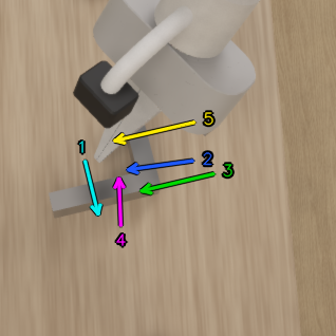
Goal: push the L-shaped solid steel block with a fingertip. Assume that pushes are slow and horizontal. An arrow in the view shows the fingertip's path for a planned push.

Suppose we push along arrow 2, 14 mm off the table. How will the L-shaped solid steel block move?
It slides along with almost no turn.
